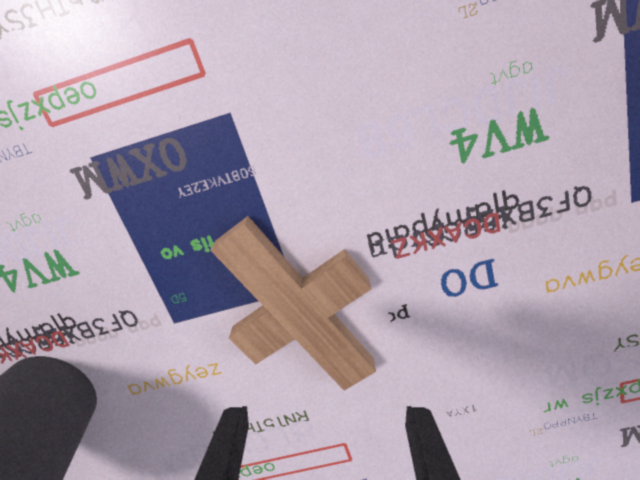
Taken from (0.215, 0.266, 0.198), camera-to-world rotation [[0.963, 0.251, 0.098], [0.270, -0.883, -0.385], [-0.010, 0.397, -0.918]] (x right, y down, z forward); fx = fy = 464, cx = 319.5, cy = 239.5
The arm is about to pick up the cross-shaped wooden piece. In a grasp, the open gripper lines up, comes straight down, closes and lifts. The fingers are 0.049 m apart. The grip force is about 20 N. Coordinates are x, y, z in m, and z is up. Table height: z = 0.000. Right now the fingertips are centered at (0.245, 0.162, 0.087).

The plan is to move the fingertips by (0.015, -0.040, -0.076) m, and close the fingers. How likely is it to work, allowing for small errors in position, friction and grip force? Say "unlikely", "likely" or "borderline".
borderline

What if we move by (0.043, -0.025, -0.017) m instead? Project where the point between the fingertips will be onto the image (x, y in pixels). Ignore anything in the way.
(418, 455)

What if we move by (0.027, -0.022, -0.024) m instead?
(378, 427)
